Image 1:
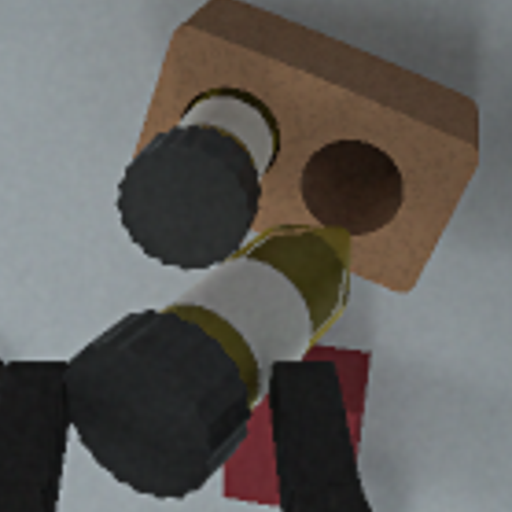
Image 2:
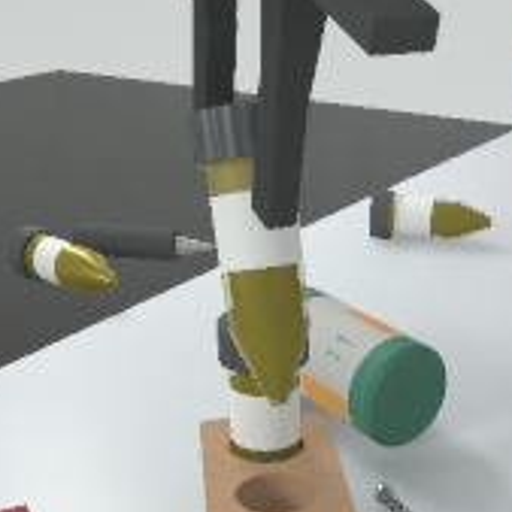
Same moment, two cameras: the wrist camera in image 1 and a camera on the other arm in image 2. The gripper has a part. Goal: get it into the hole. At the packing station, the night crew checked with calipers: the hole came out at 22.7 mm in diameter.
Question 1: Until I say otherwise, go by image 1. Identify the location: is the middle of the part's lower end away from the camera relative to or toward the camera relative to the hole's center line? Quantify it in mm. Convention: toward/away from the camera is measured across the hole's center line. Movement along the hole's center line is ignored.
Toward, 1.4 mm
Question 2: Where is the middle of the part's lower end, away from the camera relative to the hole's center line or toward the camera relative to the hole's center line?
Toward
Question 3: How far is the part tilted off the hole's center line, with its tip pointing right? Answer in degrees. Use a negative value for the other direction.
17
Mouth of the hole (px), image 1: (351, 188)
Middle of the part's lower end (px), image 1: (340, 238)
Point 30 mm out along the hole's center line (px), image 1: (333, 253)
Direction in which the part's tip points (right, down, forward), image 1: [0.55, -0.42, 0.73]
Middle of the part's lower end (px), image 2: (279, 403)
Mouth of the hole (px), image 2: (276, 493)
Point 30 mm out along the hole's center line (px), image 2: (273, 390)
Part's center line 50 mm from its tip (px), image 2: (252, 189)
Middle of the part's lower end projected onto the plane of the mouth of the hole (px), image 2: (281, 493)
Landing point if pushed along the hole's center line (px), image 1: (355, 183)
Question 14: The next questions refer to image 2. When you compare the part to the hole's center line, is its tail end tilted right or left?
Left
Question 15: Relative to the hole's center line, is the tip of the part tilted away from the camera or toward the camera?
Toward
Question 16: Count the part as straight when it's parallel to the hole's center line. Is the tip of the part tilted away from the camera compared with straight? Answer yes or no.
no
